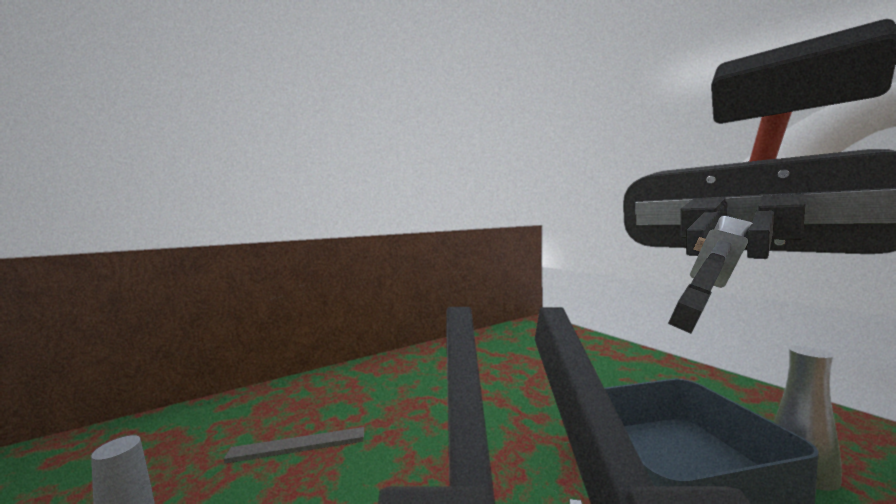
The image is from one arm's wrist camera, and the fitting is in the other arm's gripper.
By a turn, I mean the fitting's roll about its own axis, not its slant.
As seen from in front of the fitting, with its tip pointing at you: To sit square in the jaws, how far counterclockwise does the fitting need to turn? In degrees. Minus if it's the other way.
18.9
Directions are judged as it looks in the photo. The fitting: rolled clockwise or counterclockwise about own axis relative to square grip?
Clockwise
